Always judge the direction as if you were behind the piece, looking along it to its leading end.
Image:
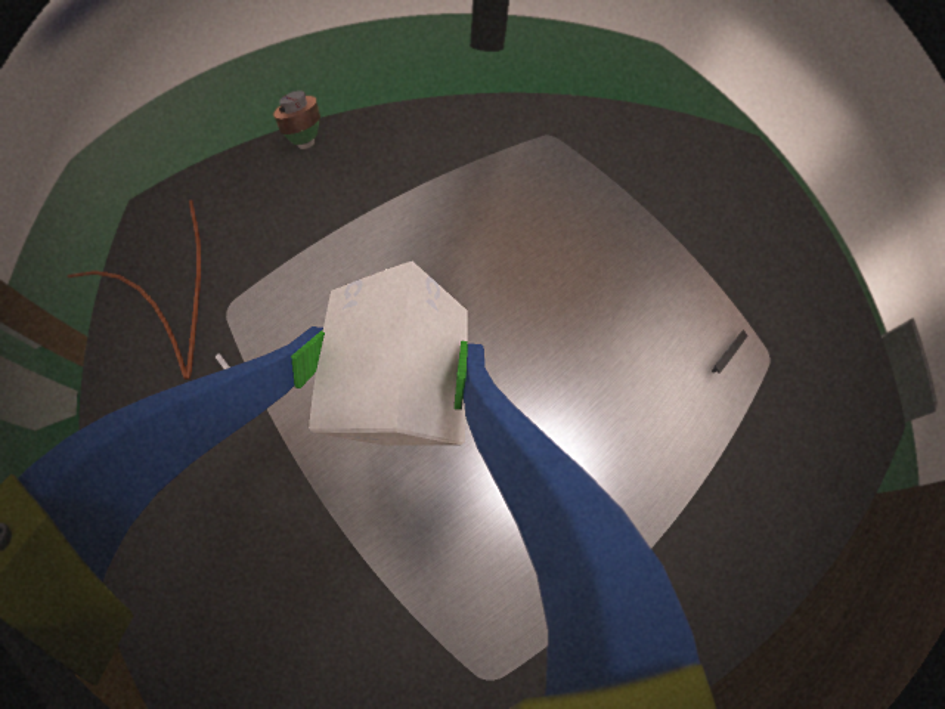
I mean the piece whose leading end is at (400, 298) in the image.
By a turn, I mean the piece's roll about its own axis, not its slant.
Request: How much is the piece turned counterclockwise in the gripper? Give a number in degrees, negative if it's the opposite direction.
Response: 31
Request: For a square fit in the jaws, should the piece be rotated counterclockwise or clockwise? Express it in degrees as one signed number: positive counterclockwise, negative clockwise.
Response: -31
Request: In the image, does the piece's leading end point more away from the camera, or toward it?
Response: away
